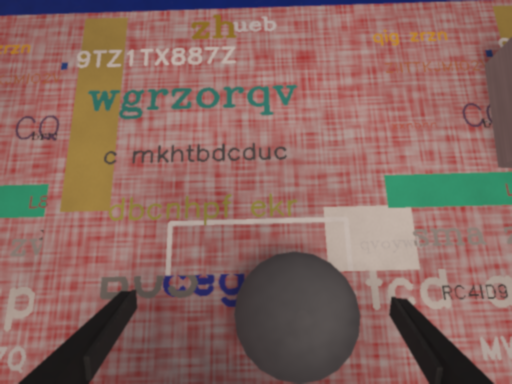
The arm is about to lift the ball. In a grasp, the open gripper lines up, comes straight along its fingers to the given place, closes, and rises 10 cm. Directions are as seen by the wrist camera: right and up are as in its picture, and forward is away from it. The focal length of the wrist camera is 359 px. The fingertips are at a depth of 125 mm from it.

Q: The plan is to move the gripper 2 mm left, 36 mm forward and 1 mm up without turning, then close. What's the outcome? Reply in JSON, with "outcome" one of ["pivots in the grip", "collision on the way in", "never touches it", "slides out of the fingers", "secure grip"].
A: {"outcome": "slides out of the fingers"}

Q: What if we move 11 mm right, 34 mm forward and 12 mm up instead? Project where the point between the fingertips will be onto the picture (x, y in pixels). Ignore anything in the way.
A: (285, 250)

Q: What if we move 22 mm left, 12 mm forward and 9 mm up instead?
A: (204, 269)
